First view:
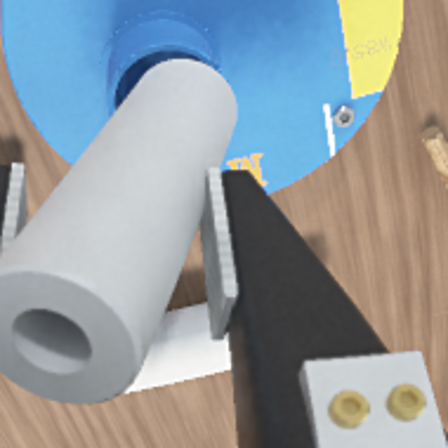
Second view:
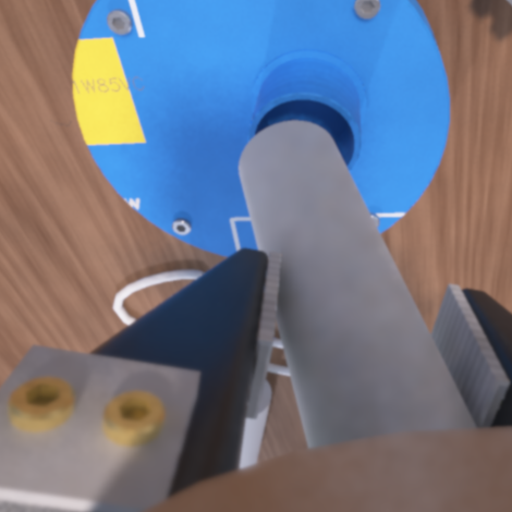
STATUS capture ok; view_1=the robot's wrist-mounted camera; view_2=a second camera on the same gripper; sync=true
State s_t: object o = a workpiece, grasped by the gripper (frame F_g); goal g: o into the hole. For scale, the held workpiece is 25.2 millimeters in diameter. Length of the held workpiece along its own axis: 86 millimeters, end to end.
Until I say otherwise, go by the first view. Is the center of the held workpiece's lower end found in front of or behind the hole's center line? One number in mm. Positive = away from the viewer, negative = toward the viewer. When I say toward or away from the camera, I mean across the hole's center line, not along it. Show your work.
The first view: tip at [184, 109], hole at [167, 100]
The second view: tip at [288, 163], hole at [304, 144]
Let g be the gap along the axis, d the offset away from the first view's camera, and s the offset to the right in the first view
s ≈ 3.4 mm
In the first view it looks 2.9 mm out along the axis: 0.39 g + 0.92 d - 0.02 s = 2.9
In the second view it looks 5.1 mm out along the axis: 0.54 g - 0.83 d + 0.15 s = 5.1
Solving: g = 8.1 mm, d = -0.2 mm
So: -0.2
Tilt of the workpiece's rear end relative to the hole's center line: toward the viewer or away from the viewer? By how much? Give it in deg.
toward, 5°
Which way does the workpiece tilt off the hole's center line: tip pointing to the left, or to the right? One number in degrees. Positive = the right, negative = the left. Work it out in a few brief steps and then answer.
Tip at [184, 109]
50 mm back along its center line: [125, 215]
If it were straight, that would be at [213, 221]
The difference has a component of 84.3 px to the left
At about 5.74 px/mm, that's 84.3 / 5.74 = 14.7 mm
Its rear end leans asin(14.7 / 50) = 17° that way, so its tip points to the right
So: 17
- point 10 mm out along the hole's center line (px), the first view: [171, 117]
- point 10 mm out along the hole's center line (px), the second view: [301, 166]
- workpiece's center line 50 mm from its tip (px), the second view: [348, 325]
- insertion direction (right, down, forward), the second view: [0.06, -0.63, 0.78]
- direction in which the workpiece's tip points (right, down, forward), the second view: [-0.24, -0.65, 0.72]
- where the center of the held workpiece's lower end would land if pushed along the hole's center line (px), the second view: [291, 146]
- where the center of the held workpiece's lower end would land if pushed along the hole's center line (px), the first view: [181, 96]
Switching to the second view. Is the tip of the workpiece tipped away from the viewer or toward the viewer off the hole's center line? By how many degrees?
toward, 1°
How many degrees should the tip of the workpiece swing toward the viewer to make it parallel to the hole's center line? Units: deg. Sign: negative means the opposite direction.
-1
